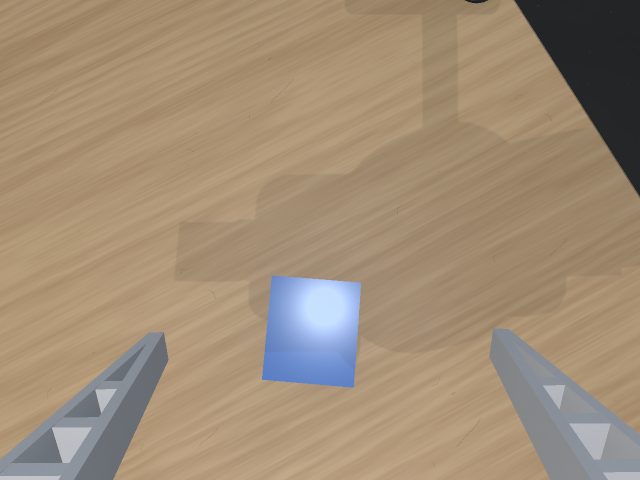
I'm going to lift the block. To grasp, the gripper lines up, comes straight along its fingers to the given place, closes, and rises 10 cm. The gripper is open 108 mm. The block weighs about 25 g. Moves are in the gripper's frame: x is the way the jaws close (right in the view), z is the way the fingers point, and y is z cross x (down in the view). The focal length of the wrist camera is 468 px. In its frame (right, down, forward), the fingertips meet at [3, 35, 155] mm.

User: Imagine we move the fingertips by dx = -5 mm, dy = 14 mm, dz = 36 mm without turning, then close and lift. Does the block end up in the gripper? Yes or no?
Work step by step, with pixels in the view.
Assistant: Open fingertips: [186, 323] and [446, 320]
Their height above the table: 9 mm
Way in: clear.
The fingers overlap it by 15 mm from their tips.
Width at the pads: 36 mm
Once gripped, the pads press on it about 5° from head-on.
Weight: about 25 g
Center of mass: [312, 329]
The pads can hold that.
Answer: Yes

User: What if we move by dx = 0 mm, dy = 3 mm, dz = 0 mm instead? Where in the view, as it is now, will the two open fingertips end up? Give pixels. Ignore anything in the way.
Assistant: [167, 352] and [490, 349]

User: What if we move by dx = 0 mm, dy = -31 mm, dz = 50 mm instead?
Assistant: [193, 211] and [459, 207]

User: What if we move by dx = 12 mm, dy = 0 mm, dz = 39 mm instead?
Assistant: [223, 290] and [488, 287]

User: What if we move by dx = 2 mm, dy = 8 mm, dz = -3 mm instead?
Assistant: [171, 371] and [495, 368]
